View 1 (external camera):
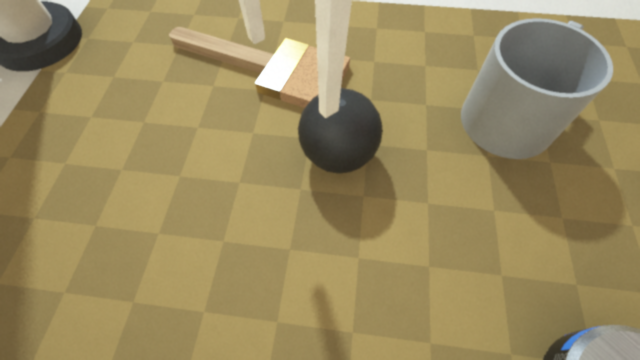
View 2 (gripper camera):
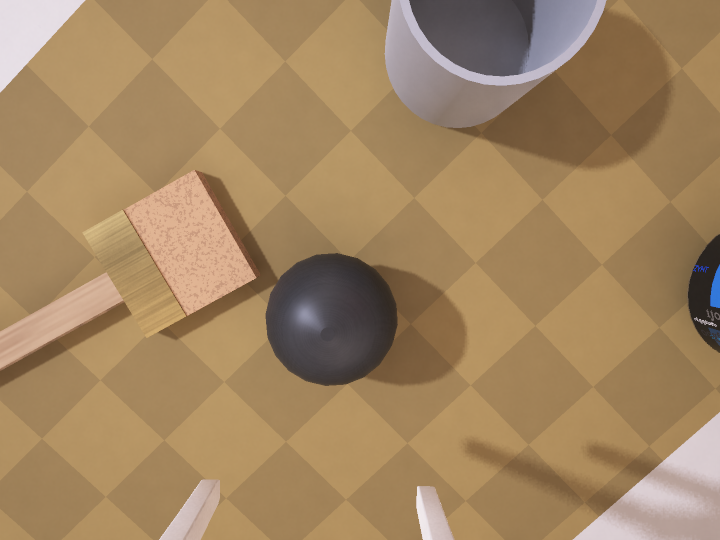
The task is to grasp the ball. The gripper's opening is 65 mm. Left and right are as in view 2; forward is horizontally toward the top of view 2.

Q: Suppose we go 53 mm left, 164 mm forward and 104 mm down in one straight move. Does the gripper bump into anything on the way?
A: No
